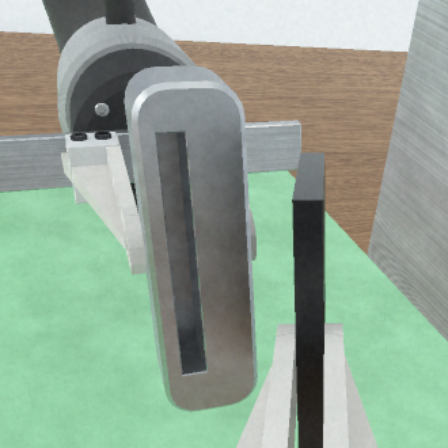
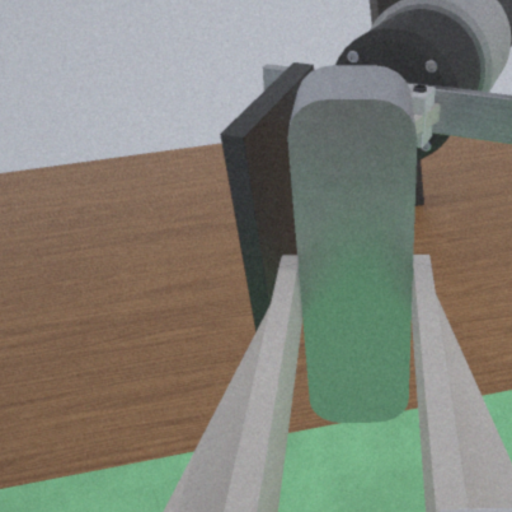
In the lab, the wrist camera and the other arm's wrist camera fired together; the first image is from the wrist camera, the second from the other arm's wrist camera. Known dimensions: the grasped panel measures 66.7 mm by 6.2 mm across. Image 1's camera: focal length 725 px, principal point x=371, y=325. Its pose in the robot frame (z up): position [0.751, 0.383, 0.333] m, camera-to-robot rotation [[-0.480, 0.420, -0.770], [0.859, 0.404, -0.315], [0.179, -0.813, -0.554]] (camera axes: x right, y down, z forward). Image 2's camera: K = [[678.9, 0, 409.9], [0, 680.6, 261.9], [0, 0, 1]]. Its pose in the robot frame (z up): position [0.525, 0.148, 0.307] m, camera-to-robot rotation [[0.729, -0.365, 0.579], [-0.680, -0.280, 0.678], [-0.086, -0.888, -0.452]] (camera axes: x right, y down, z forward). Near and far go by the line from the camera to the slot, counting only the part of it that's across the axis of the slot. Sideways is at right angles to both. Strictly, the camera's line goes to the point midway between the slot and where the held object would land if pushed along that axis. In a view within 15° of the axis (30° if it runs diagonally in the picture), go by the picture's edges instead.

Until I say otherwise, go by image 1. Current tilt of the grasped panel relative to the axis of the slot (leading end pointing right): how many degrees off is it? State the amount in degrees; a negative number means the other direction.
15

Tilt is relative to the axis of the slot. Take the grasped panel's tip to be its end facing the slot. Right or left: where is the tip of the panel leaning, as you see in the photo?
right

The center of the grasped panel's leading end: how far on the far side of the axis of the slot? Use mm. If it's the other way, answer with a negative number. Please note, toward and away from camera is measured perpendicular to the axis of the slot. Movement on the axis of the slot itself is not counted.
19.1

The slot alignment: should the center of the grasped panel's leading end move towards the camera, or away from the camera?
towards

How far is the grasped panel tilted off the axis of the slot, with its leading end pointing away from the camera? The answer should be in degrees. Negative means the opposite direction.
11

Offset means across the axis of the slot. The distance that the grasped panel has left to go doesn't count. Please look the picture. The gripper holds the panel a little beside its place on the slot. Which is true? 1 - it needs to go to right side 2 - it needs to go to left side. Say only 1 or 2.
2

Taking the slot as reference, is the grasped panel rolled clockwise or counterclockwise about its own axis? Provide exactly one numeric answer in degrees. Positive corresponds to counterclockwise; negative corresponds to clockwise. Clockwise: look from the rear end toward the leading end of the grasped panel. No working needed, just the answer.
0

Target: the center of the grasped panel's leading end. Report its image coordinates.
x=314, y=275

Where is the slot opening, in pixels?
x=183, y=263

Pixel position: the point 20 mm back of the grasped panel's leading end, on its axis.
x=312, y=304

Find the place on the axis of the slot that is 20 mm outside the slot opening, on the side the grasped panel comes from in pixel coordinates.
x=196, y=297

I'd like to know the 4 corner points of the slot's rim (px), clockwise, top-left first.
x=156, y=134, x=185, y=132, x=206, y=371, x=182, y=375

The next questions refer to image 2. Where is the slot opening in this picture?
x=376, y=233

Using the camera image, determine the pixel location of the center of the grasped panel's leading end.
x=250, y=247

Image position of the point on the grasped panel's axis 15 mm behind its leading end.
x=273, y=216

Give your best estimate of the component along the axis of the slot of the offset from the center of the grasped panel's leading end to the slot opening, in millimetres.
3.5

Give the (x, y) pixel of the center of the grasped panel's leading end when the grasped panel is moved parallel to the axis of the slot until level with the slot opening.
x=248, y=254

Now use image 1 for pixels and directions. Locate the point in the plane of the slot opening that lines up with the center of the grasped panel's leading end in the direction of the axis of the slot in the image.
x=310, y=270
